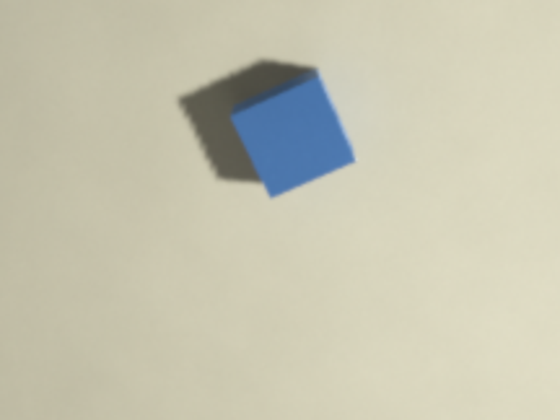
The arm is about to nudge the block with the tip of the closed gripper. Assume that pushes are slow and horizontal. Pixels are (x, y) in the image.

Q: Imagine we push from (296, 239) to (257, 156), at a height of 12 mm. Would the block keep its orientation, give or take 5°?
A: No.
